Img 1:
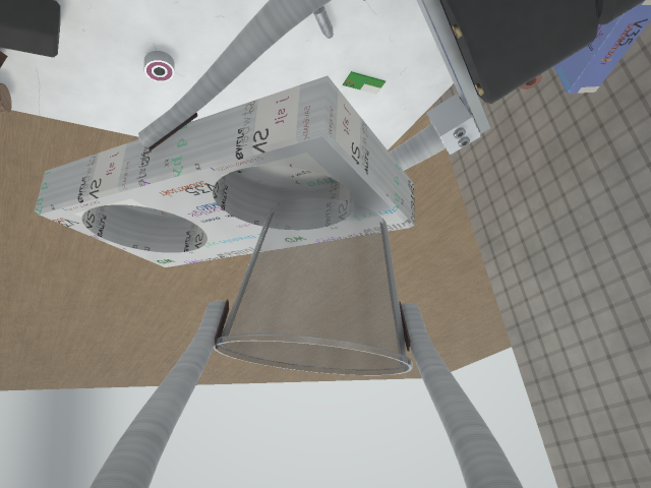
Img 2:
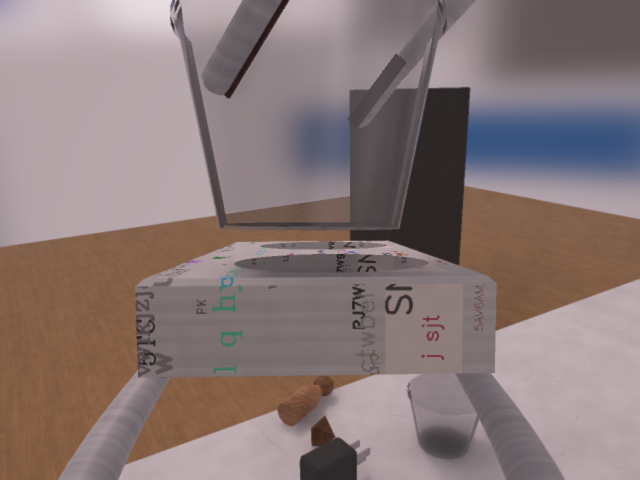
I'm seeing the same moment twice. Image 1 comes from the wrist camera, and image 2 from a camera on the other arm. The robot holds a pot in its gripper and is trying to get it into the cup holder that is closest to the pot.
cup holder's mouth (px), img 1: [284, 201]
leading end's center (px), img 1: [327, 224]
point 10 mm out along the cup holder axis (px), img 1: [282, 224]
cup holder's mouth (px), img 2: [330, 261]
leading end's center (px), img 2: [309, 228]
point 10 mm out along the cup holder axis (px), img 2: [330, 228]
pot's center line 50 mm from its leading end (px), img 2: [309, 37]
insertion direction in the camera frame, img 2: [0.01, 1.00, 0.07]
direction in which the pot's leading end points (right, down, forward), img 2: [0.00, 1.00, 0.02]
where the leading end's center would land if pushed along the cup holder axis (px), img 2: [309, 267]
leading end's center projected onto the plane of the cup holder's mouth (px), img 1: [328, 200]

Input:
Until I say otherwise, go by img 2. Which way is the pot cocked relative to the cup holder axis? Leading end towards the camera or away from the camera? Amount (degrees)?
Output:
towards, 3°

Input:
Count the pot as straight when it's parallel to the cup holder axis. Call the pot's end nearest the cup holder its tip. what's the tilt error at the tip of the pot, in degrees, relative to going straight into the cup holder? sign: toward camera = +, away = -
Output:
+3°

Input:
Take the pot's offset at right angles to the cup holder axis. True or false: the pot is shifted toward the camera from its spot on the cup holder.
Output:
True

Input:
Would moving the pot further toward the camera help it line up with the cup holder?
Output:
No

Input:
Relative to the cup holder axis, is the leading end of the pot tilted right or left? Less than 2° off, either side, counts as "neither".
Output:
neither

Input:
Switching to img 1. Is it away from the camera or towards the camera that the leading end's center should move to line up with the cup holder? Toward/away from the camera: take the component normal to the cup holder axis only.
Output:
away

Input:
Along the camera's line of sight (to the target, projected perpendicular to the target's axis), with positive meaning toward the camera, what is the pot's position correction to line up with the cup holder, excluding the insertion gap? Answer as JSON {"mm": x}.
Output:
{"mm": -4.0}
